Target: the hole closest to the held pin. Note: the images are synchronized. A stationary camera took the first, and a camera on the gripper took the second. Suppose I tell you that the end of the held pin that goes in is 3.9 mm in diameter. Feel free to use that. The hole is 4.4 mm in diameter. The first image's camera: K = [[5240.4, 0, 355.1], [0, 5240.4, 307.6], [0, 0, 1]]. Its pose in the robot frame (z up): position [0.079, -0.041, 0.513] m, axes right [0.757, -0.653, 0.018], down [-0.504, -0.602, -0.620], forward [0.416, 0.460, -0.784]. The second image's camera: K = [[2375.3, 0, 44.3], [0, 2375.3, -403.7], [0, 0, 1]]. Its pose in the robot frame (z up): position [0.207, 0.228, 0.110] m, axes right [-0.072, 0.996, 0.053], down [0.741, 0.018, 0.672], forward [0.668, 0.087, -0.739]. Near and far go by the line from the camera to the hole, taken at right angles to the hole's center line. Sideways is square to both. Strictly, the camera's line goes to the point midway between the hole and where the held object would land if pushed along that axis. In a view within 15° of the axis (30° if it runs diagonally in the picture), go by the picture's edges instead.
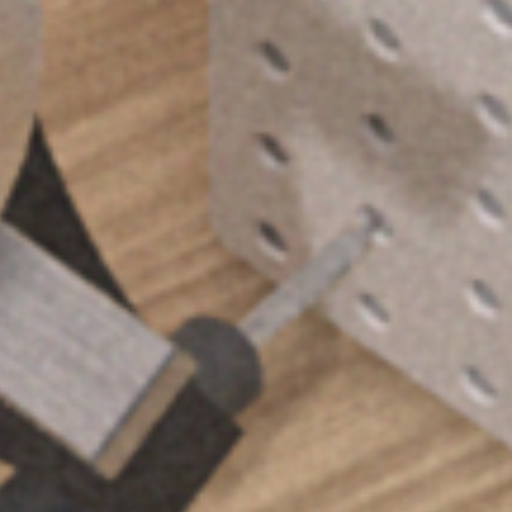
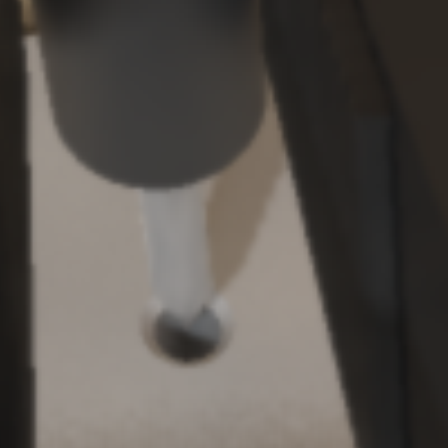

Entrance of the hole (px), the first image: [375, 225]
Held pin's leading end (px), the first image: [374, 224]
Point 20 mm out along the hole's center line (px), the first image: [263, 322]
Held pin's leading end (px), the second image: [187, 326]
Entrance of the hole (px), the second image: [187, 324]
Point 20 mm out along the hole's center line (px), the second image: [178, 146]
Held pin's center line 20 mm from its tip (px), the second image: [167, 167]
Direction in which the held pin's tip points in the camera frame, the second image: [0.10, 0.69, 0.72]
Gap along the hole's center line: 0 mm
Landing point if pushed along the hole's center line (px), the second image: [187, 327]
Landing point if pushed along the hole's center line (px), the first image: [375, 223]
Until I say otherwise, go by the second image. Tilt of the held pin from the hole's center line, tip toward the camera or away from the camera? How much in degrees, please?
3.5° away
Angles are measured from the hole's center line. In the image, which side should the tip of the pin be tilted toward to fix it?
Left
